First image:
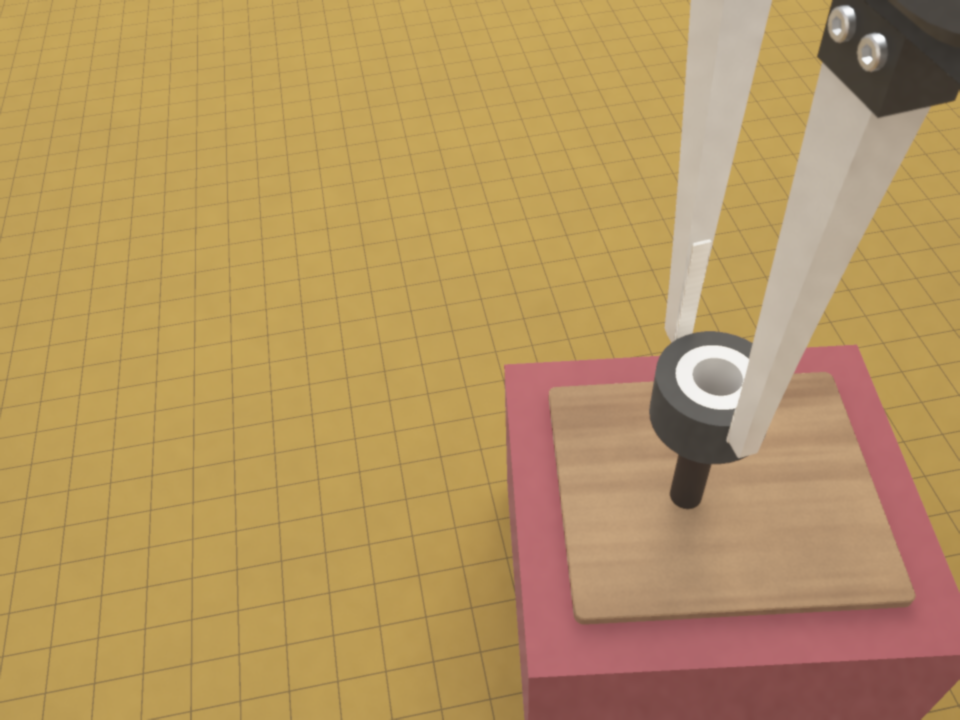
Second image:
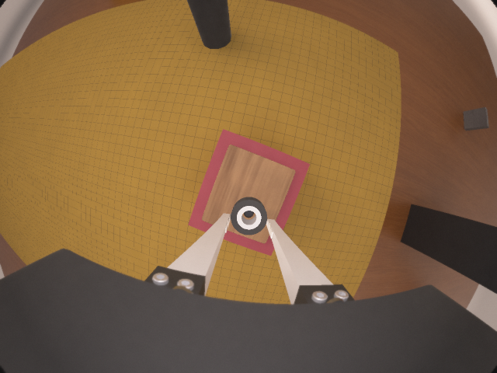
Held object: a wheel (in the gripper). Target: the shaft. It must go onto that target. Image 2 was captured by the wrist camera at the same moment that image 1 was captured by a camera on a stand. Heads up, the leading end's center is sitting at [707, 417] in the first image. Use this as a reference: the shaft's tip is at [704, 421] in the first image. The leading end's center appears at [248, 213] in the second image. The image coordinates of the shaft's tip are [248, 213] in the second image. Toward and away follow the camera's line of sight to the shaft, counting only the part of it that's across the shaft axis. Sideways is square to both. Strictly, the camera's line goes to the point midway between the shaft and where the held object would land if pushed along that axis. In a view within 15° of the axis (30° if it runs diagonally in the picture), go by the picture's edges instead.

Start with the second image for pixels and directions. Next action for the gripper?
It's lined up and straight, so push it straight on.
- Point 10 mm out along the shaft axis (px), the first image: [710, 398]
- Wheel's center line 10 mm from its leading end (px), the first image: [713, 394]
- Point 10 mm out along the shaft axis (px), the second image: [248, 215]
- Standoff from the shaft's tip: 1.5 mm
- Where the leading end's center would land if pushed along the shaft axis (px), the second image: [248, 212]
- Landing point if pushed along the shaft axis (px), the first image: [706, 421]
